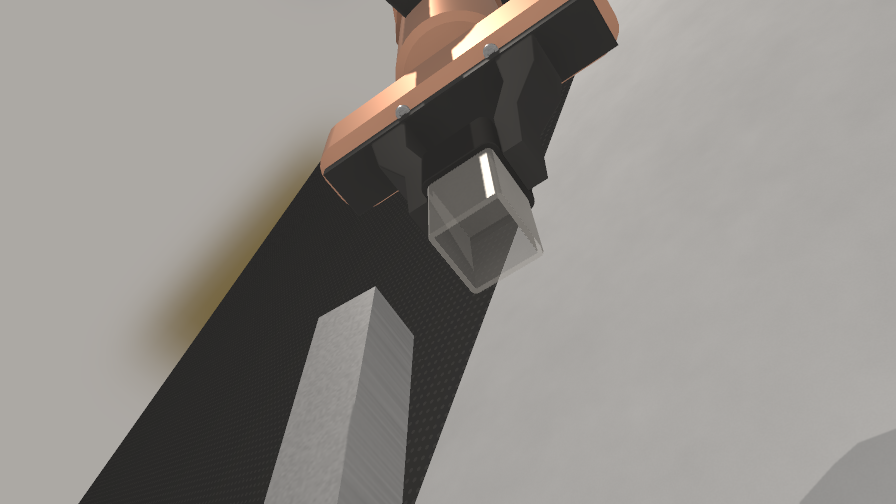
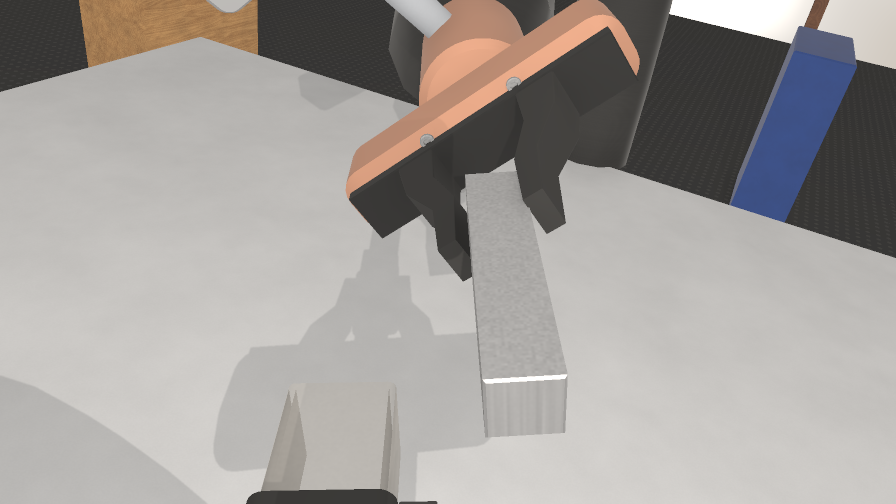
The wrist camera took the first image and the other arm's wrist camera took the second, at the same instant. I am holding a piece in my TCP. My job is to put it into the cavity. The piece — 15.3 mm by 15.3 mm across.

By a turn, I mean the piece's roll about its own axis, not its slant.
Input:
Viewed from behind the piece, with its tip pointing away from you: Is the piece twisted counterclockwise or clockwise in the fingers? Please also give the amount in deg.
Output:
Counterclockwise, 31°
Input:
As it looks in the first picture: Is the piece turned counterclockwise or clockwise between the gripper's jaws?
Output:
Counterclockwise
